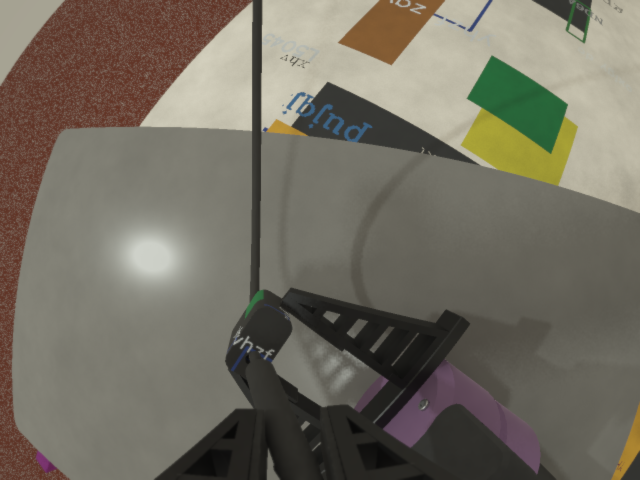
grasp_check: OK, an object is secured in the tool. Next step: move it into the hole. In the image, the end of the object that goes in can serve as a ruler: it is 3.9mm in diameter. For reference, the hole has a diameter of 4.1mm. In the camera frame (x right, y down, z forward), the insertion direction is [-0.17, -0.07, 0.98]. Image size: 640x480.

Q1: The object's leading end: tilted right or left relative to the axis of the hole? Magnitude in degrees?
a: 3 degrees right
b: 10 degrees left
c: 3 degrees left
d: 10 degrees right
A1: b
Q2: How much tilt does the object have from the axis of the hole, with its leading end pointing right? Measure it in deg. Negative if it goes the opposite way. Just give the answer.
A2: -10
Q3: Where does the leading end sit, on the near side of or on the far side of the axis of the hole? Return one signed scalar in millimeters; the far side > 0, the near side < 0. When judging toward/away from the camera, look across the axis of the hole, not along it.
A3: -3.3
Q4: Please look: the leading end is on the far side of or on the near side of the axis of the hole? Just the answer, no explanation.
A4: near side
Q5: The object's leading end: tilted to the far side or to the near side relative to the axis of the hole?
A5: near side
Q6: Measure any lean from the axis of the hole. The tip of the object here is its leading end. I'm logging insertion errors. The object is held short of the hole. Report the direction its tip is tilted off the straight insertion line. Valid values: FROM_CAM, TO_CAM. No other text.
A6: TO_CAM
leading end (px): (254, 355)
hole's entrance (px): (250, 359)
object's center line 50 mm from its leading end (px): (295, 463)
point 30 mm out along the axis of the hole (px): (248, 407)
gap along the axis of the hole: 3.6 mm
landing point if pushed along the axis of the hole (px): (254, 351)
